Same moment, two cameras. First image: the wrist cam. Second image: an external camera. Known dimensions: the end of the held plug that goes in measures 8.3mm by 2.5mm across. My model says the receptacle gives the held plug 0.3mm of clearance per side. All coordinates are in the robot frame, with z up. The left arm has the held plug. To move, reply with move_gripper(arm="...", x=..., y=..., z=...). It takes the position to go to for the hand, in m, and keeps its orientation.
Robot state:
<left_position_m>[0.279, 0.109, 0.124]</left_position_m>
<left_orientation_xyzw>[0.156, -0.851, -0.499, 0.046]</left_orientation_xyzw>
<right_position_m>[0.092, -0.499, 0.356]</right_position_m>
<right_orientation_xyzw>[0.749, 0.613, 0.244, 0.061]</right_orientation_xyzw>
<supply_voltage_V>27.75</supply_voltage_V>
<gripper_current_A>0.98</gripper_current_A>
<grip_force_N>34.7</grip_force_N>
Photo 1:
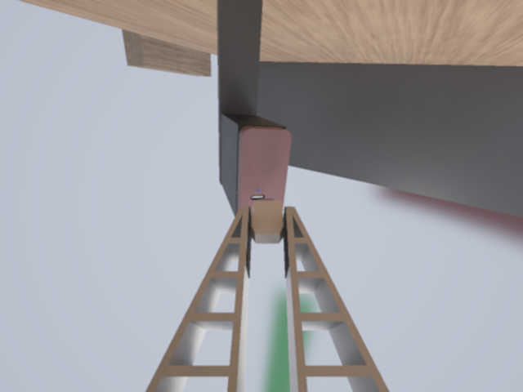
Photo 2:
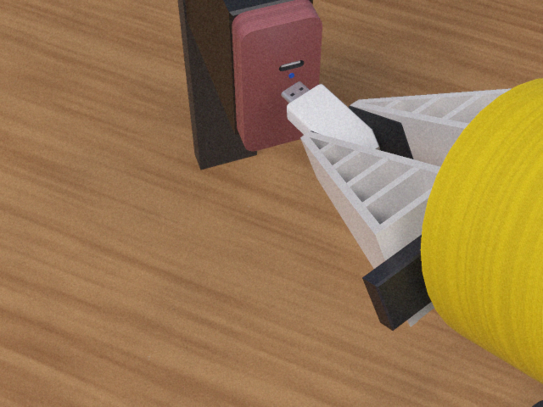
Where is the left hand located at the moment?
[0.279, 0.109, 0.124]
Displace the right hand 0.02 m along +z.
move_gripper(arm="right", x=0.092, y=-0.499, z=0.376)
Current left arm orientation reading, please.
[0.156, -0.851, -0.499, 0.046]
